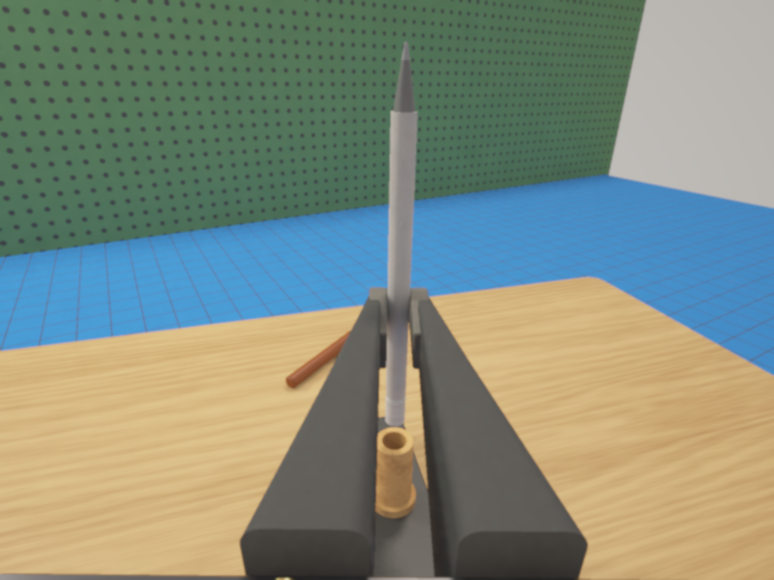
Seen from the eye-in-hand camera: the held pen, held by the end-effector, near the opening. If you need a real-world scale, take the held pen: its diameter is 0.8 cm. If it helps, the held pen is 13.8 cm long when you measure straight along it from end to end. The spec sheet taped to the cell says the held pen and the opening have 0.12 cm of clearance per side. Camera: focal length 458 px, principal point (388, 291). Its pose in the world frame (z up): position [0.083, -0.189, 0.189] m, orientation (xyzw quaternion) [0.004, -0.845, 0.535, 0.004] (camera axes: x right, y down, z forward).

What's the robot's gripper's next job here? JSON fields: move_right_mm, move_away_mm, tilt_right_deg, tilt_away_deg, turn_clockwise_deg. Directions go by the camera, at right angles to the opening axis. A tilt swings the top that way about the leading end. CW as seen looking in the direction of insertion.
{"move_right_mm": 0.0, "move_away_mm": 0.4, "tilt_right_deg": 0, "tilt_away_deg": 0, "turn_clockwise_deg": 0}

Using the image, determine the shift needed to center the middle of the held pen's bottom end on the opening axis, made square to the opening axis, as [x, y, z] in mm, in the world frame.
[0.0, -0.4, 0.0]

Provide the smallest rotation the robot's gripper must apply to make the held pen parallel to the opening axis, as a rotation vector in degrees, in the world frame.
[0, 0, 0]

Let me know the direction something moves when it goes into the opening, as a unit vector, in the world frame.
[0.00, 0.00, -1.00]

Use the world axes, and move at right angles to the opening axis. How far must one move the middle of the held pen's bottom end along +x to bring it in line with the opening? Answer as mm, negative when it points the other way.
0

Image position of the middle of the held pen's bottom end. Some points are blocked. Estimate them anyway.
(395, 421)

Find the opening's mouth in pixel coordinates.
(394, 440)

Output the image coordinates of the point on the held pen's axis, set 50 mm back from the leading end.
(398, 314)

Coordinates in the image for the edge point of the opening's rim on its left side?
(382, 439)

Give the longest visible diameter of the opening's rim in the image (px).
24 px

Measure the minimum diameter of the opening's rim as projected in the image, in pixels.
18 px

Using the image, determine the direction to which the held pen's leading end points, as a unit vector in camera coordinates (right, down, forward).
[-0.02, 0.90, 0.43]

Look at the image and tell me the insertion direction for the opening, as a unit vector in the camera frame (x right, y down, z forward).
[-0.01, 0.90, 0.43]

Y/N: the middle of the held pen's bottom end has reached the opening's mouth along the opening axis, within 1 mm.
No

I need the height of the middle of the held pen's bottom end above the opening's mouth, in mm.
11 mm

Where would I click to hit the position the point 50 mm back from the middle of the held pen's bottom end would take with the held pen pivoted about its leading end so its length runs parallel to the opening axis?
(397, 314)

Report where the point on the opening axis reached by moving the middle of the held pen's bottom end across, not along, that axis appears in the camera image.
(394, 420)

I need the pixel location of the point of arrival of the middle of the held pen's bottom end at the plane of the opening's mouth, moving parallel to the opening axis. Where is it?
(394, 440)
